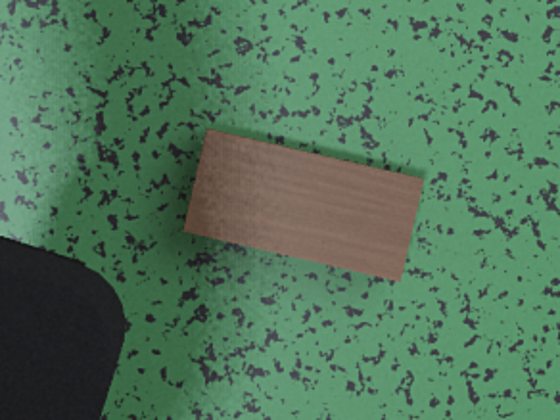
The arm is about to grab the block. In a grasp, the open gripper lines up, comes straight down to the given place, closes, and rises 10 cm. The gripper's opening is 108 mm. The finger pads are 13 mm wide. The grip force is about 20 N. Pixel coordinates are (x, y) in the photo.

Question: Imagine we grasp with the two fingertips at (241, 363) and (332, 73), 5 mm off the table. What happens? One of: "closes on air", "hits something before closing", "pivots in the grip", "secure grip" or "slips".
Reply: secure grip
